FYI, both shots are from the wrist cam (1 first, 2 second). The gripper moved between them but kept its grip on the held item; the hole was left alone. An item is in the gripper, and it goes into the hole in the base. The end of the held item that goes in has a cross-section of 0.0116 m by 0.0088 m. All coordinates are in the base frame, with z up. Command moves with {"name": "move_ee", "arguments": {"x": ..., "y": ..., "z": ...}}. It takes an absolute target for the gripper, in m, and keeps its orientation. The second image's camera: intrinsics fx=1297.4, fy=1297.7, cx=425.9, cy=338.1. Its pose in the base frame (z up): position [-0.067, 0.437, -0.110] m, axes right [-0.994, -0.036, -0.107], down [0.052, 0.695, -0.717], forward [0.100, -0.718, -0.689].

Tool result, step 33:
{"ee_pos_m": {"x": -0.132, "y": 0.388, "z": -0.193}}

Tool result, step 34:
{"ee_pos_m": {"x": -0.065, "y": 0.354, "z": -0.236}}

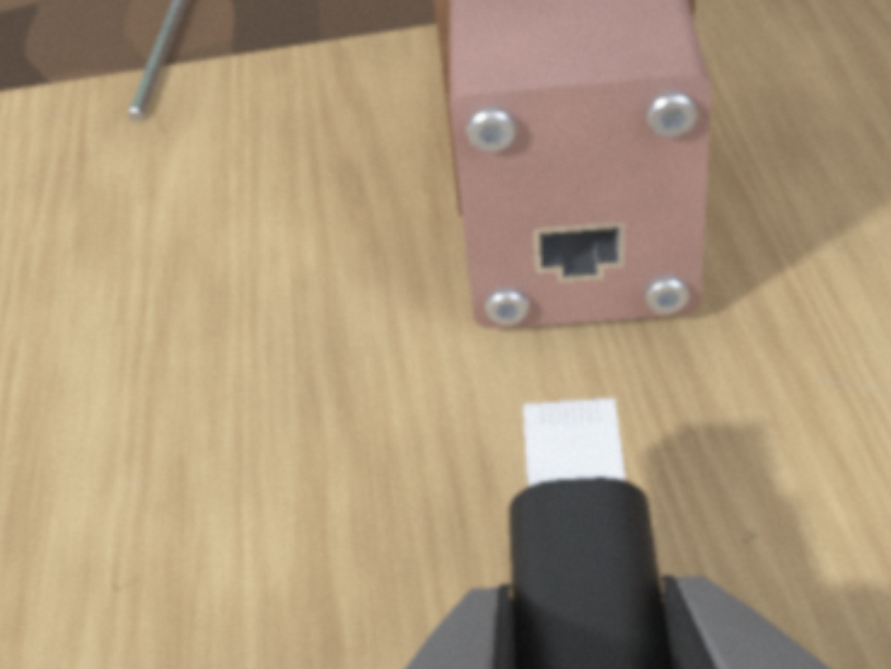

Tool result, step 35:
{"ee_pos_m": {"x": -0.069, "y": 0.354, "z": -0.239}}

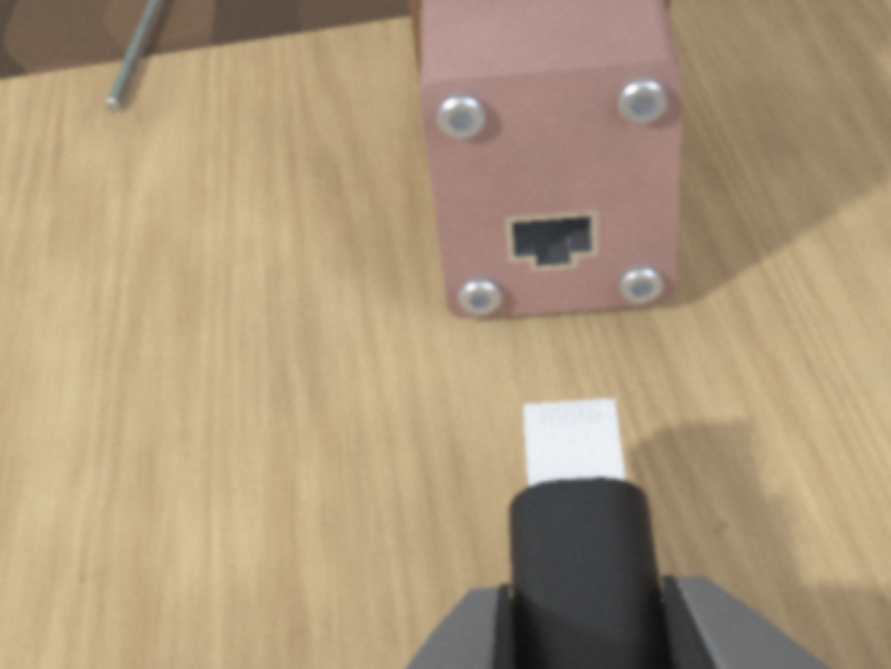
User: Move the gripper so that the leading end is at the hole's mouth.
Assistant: {"name": "move_ee", "arguments": {"x": -0.068, "y": 0.317, "z": -0.239}}
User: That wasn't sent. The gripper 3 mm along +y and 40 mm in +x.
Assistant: {"name": "move_ee", "arguments": {"x": -0.029, "y": 0.357, "z": -0.239}}
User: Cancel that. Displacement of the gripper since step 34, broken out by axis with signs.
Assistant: {"x": -0.004, "y": 0.000, "z": -0.003}
